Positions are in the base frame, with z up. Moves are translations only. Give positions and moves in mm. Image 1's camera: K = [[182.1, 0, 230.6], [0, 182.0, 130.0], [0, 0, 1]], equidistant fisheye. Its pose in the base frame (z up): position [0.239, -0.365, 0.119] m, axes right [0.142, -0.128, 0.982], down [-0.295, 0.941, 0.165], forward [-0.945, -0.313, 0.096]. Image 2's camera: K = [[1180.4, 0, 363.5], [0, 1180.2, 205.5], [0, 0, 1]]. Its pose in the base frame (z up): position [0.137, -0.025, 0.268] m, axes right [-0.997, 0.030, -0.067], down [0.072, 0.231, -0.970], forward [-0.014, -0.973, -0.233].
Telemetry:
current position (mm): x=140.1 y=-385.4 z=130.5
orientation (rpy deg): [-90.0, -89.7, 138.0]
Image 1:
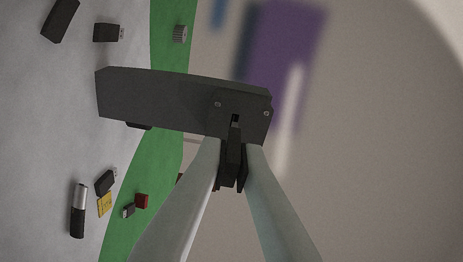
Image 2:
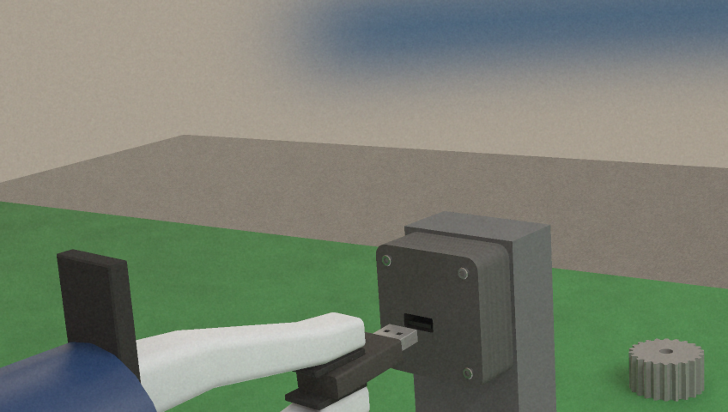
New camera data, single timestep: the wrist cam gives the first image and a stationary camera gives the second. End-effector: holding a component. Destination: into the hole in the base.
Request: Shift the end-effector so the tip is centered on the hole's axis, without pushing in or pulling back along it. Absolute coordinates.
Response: x=140.8 y=-386.1 z=130.9

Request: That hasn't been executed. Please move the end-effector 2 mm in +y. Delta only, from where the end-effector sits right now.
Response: x=0.0 y=2.0 z=0.0
